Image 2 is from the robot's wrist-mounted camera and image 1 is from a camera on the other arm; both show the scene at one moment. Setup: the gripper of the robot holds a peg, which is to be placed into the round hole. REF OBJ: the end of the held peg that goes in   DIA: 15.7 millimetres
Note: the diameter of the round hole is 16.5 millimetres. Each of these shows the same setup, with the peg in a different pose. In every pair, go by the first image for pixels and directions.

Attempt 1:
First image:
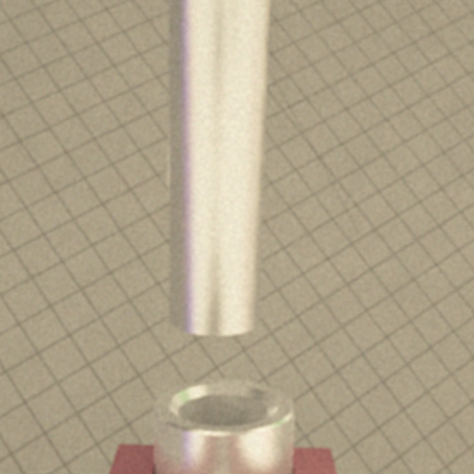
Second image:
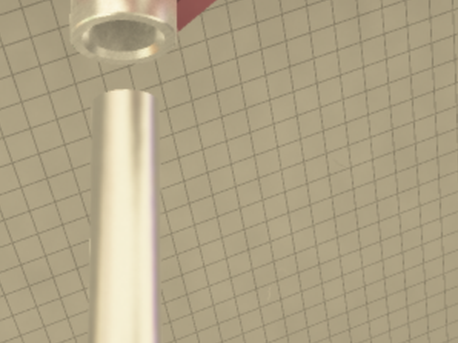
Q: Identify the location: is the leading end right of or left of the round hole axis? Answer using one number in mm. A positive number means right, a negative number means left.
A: -1.6
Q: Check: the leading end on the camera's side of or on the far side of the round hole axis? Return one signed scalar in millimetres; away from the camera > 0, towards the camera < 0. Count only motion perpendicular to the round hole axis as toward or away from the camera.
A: 1.1

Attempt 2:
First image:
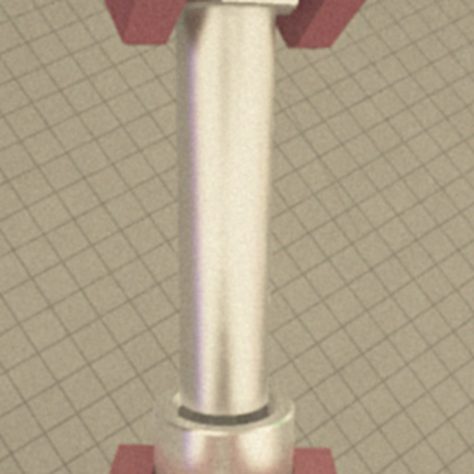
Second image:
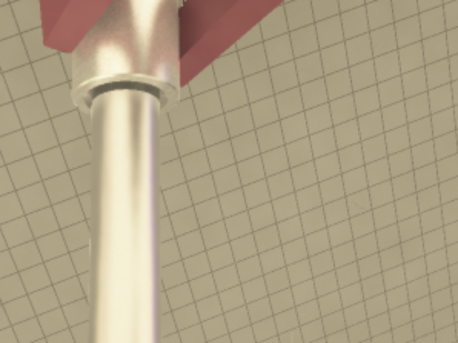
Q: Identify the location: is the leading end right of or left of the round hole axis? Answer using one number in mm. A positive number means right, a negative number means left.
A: 0.0
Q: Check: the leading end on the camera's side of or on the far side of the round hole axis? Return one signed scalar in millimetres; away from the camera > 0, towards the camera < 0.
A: 0.0

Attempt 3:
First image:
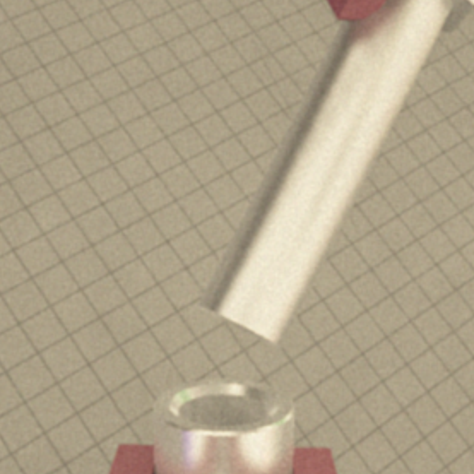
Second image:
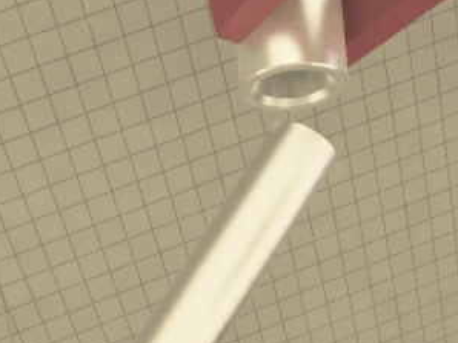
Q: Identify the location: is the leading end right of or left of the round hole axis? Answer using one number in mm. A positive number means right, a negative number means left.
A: 2.6
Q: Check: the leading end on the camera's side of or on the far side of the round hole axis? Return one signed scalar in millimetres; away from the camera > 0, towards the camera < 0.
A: -4.9

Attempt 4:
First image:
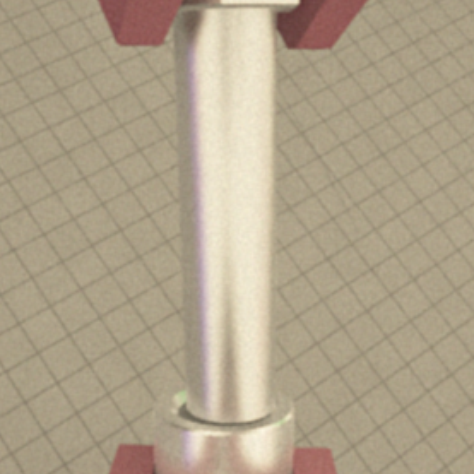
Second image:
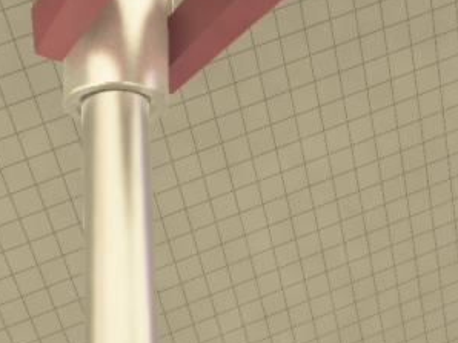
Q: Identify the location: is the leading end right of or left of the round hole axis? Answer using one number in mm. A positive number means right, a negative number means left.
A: 1.3
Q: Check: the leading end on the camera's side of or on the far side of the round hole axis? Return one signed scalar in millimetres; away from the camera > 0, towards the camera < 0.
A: -1.9

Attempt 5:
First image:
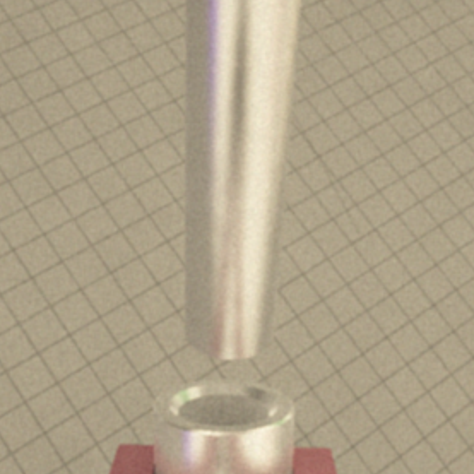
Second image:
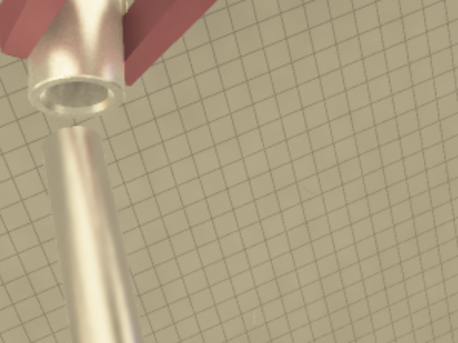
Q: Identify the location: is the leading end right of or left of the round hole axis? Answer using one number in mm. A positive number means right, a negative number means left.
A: 0.9
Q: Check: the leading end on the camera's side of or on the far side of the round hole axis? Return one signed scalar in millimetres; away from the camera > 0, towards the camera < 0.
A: 1.6

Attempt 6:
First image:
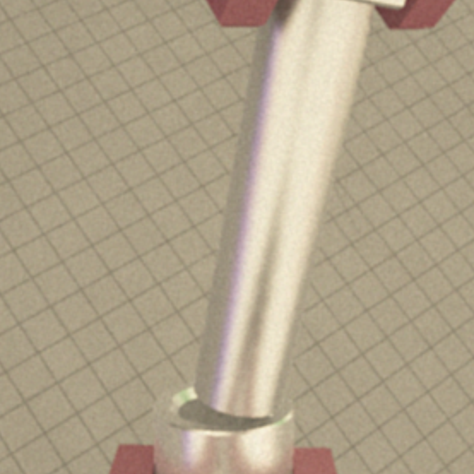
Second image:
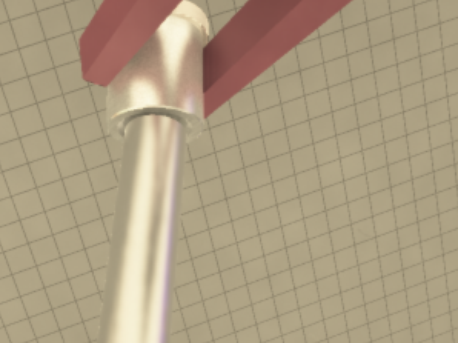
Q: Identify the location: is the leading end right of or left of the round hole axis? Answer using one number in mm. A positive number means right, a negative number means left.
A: 2.5
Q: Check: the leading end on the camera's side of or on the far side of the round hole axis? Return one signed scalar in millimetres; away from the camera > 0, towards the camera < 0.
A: -4.3
